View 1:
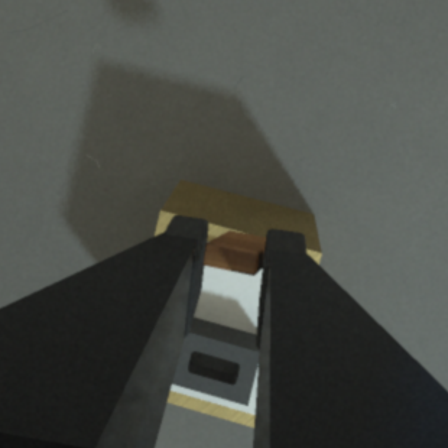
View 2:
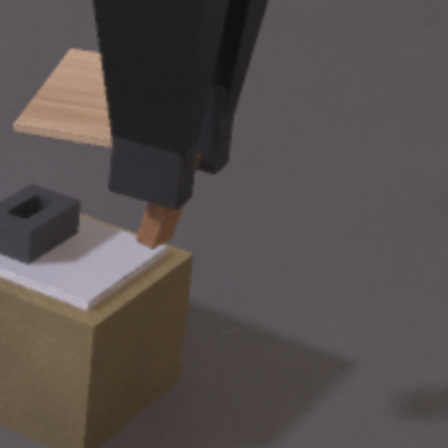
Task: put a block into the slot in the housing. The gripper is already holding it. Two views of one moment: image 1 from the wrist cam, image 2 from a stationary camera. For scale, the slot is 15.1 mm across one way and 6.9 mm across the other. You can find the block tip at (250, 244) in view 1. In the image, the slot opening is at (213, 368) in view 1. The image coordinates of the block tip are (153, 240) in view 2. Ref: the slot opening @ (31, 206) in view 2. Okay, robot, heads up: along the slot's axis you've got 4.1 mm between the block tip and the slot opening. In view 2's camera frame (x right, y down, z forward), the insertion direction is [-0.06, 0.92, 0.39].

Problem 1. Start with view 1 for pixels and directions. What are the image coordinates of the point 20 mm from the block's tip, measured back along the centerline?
(234, 256)
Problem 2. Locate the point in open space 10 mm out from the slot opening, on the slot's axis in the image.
(210, 387)
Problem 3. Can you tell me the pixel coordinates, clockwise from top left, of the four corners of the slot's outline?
(191, 349), (241, 364), (235, 386), (186, 372)
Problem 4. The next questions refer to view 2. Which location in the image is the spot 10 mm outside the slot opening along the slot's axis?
(33, 173)
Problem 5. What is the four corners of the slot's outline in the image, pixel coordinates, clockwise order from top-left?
(5, 212), (36, 194), (56, 201), (25, 219)
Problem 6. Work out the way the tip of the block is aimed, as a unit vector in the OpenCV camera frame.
[-0.29, 0.91, 0.29]
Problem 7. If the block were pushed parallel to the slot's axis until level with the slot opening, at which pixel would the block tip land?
(152, 253)
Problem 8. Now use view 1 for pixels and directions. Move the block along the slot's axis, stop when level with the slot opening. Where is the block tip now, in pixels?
(250, 239)
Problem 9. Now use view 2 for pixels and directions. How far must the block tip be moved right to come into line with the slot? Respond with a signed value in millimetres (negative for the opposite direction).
-33.5
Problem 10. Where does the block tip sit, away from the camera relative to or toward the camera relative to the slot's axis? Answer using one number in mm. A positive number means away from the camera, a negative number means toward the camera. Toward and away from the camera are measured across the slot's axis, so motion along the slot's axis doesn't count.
-21.8
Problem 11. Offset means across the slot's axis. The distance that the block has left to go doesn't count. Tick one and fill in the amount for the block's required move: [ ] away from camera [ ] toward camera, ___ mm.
Away from camera, 21.8 mm
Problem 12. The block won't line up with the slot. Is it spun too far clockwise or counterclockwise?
It's spun 7° too far counterclockwise.
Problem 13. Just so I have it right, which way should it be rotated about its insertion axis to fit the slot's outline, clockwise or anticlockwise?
Clockwise
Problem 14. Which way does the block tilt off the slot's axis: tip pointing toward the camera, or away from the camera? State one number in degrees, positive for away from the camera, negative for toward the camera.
-6
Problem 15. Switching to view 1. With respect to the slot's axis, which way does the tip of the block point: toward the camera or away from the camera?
away
